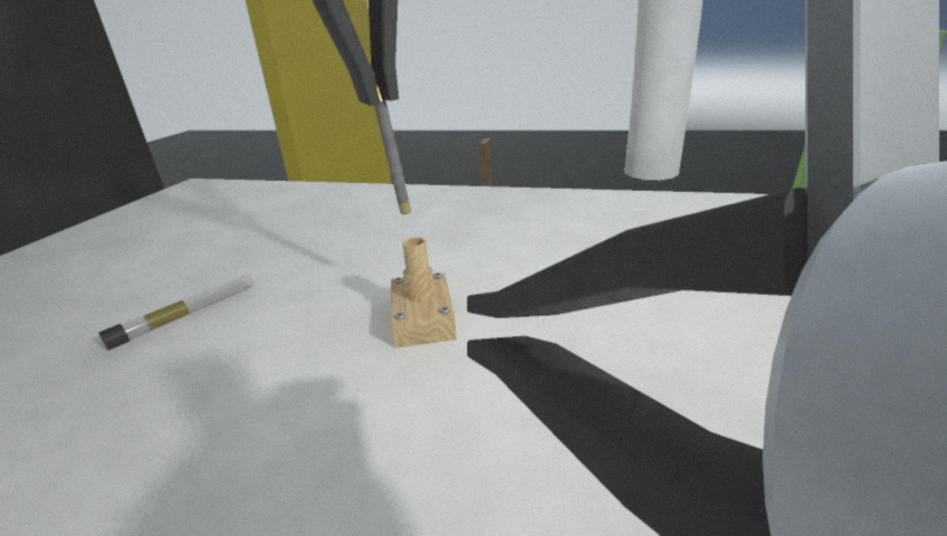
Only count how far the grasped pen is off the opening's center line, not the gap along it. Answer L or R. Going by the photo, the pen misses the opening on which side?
L
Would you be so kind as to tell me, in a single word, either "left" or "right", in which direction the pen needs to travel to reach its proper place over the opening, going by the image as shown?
right
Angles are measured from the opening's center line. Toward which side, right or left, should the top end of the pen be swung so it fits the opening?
right
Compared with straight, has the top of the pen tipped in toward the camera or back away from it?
It has tipped 4.3 degrees back away from the camera.
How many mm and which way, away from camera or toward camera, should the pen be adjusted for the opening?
10.9 mm toward the camera.
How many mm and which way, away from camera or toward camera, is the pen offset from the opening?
10.9 mm away from the camera.
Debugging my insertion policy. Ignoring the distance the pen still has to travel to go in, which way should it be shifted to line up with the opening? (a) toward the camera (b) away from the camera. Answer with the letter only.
a
